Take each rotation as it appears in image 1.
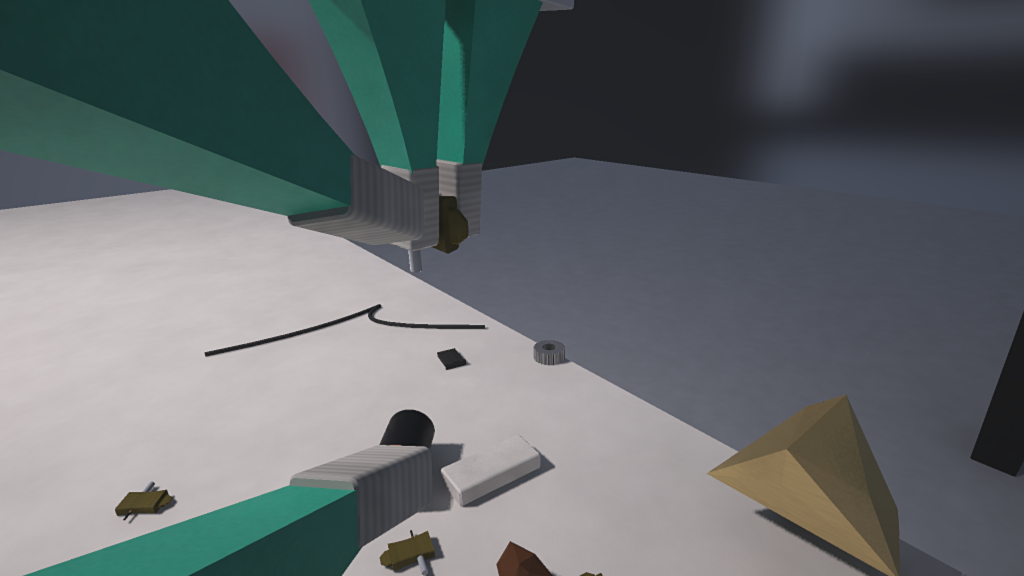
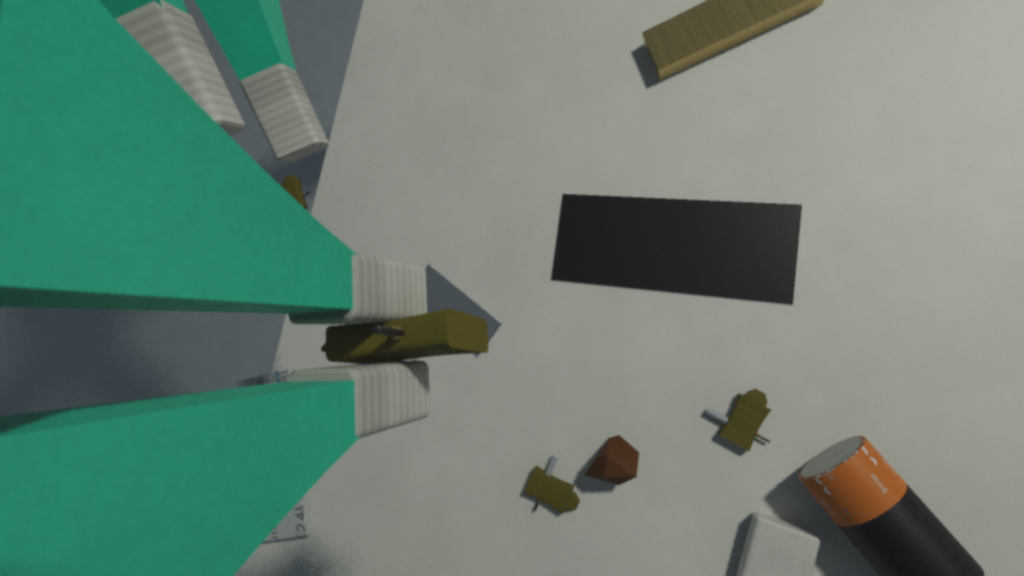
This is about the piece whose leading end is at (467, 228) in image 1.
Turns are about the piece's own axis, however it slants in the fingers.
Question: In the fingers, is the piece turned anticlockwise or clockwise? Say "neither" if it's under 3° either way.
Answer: Anticlockwise
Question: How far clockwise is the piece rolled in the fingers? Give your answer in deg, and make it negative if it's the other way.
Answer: -6
